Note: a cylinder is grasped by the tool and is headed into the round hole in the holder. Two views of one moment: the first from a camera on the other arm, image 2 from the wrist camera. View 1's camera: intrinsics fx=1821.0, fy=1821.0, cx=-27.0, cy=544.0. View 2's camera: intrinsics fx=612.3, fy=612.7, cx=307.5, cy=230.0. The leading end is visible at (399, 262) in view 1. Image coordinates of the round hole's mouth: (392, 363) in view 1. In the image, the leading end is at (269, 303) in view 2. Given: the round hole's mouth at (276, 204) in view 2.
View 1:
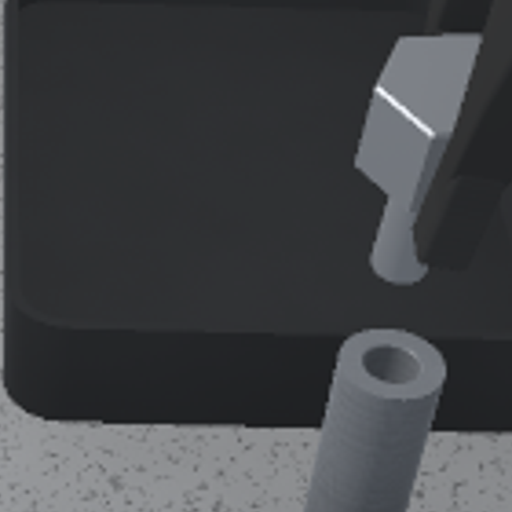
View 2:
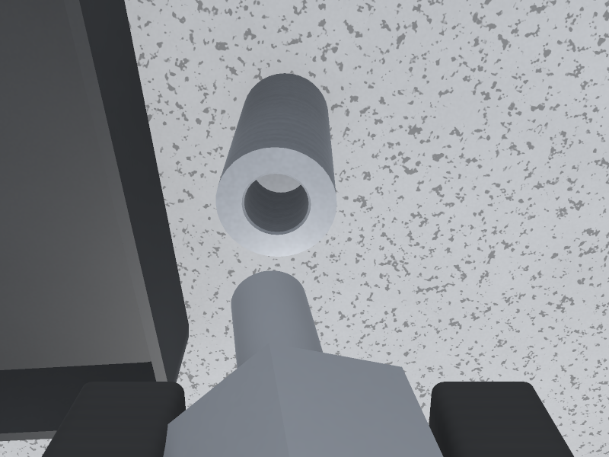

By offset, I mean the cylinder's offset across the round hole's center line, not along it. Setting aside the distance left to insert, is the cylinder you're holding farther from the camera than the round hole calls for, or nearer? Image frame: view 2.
Farther
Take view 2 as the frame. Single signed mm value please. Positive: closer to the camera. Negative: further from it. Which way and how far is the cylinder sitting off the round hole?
-3
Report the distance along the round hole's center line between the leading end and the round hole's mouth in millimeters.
22 mm
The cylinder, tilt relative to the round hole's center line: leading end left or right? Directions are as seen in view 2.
left
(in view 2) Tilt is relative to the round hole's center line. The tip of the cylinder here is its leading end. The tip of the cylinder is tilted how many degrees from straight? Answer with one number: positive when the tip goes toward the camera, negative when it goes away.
-2°
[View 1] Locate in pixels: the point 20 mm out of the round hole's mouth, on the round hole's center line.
(414, 274)
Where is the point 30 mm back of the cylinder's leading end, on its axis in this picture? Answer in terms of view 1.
(441, 131)
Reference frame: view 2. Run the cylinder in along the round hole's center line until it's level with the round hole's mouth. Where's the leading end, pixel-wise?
(276, 221)
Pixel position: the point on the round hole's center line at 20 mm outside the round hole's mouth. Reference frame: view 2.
(269, 272)
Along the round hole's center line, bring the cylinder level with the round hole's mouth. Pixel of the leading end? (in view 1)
(374, 362)
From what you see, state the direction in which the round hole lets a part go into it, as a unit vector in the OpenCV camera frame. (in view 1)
[-0.02, 0.68, 0.73]
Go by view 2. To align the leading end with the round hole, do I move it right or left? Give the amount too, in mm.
0 mm
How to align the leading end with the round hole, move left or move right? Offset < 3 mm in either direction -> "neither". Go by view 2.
neither
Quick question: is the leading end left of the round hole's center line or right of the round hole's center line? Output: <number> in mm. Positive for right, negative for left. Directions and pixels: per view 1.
-3
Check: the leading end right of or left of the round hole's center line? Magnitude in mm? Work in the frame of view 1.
left, 3 mm
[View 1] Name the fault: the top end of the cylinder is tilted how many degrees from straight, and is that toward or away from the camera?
9 degrees toward the camera
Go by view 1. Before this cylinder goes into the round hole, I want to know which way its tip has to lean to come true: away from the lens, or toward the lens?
Toward the lens
